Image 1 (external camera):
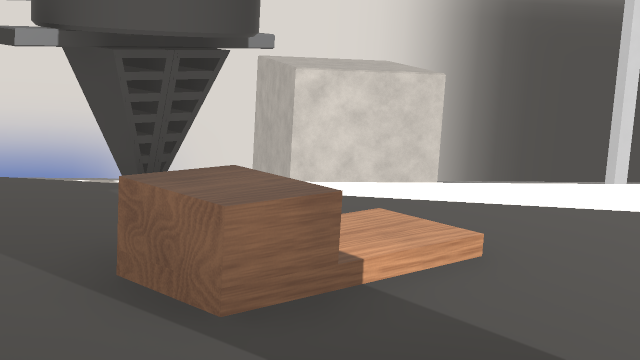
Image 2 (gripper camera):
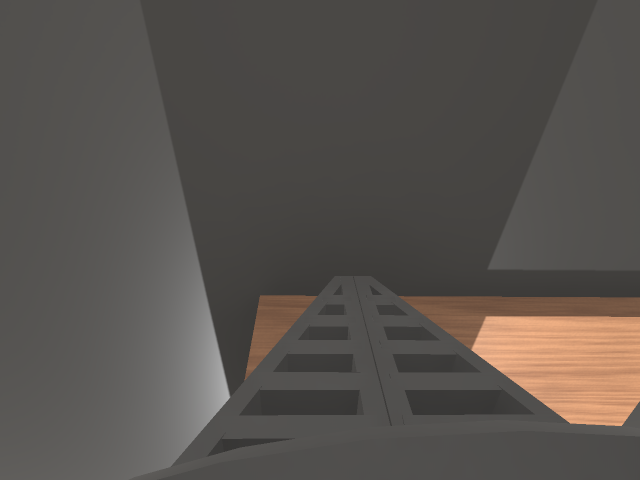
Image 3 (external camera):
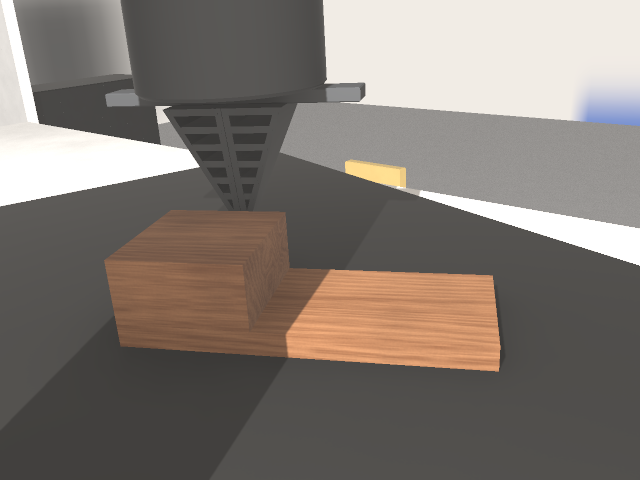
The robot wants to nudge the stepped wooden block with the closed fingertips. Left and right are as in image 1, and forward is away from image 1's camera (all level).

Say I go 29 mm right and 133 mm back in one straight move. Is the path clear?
No
